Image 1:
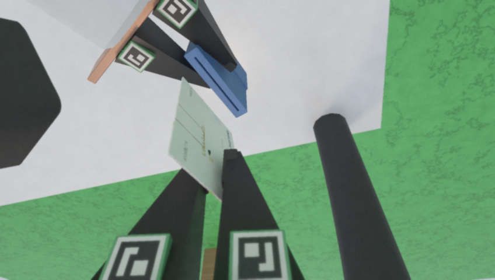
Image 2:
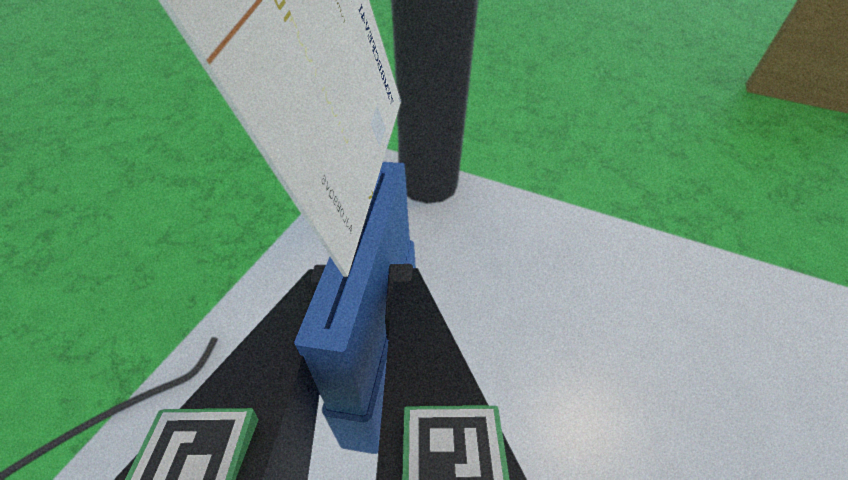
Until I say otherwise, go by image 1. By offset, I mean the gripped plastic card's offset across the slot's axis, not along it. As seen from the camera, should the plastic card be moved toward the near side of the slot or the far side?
near
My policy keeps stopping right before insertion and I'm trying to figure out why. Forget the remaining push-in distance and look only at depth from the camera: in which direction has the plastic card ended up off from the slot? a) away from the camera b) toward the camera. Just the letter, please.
a
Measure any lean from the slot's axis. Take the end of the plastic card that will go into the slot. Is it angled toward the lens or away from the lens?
Away from the lens
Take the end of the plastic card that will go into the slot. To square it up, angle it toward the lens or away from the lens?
Toward the lens
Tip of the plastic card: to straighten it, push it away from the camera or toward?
Toward
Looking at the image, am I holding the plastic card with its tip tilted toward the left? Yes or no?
Yes
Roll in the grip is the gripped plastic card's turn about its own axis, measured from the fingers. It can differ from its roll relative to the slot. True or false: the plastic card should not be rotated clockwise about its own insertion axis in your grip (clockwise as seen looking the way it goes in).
False
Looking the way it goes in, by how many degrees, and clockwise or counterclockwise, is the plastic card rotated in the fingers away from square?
It's rotated 31° counterclockwise away from square.
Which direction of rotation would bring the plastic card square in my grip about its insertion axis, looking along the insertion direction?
Clockwise
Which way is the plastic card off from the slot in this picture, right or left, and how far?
Left, 5 mm
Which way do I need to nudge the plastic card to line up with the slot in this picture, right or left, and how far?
Right, 5 mm
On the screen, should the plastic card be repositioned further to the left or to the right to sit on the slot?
It should be repositioned further to the right.
